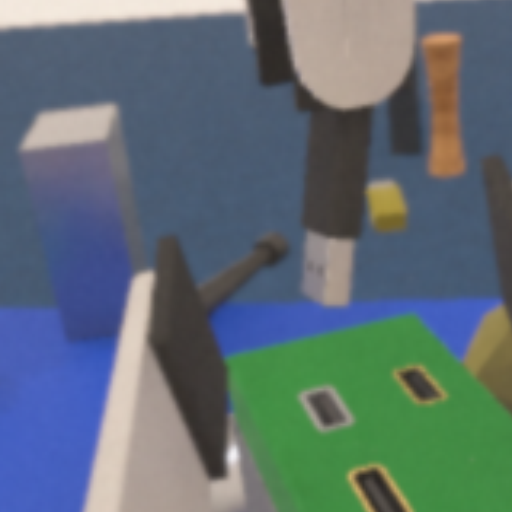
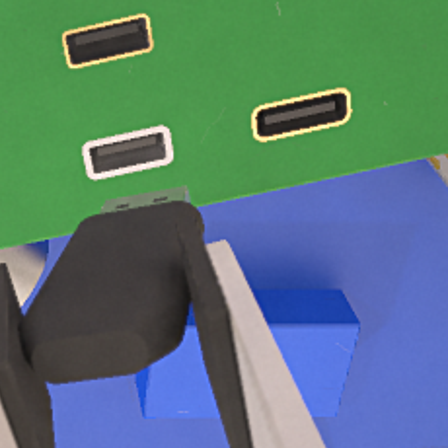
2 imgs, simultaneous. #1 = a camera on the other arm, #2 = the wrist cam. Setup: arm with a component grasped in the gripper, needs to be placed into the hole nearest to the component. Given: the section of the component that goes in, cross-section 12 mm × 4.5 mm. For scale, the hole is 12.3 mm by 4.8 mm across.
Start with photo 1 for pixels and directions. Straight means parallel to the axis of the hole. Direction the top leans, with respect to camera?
Away from the camera.
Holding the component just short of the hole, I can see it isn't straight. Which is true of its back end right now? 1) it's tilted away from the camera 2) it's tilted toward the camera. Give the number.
1
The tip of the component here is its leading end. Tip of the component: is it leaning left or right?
Left.
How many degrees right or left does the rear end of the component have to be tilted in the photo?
11° left.
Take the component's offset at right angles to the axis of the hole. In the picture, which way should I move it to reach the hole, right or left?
left
